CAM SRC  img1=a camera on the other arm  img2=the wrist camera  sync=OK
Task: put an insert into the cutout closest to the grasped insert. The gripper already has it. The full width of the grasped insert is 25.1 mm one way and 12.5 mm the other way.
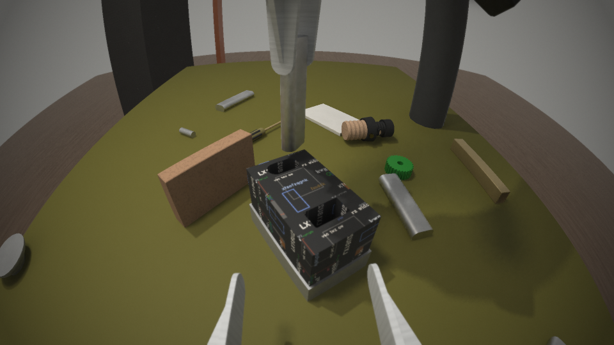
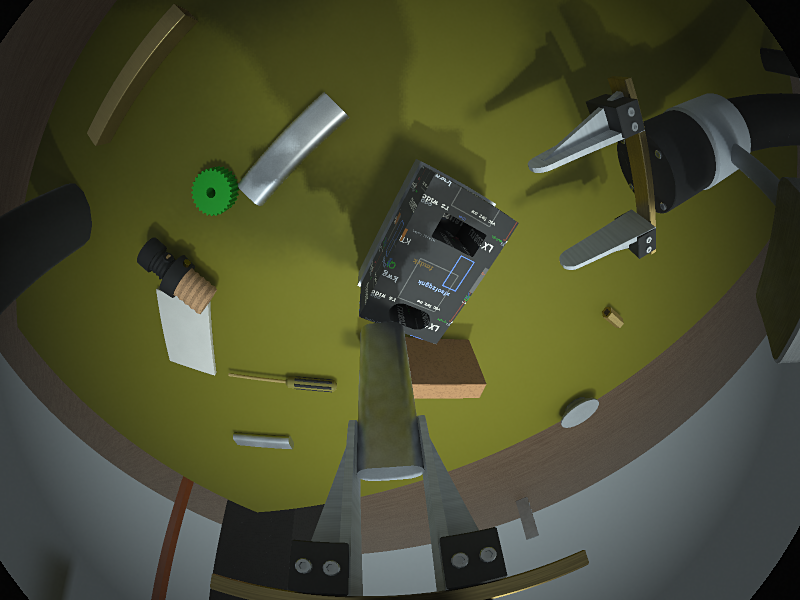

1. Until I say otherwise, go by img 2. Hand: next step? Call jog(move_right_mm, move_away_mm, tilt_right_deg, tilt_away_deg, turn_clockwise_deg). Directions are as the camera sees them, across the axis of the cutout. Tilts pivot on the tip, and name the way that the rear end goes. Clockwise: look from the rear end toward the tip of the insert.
jog(16.9, 0.2, 0, 0, 29)
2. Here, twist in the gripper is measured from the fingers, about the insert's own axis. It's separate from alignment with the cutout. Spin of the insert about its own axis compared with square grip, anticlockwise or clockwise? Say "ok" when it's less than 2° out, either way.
ok
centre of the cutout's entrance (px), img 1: (283, 166)
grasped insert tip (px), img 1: (293, 144)
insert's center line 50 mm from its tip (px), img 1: (293, 85)
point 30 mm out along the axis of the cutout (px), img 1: (282, 133)
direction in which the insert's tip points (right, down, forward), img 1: [-0.03, 0.79, 0.62]
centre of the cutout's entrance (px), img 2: (409, 317)
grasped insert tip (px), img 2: (382, 331)
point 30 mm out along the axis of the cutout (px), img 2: (415, 349)
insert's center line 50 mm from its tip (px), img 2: (386, 399)
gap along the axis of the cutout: 11.1 mm
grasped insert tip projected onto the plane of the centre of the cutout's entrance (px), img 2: (381, 320)
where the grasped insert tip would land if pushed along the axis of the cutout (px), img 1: (293, 155)
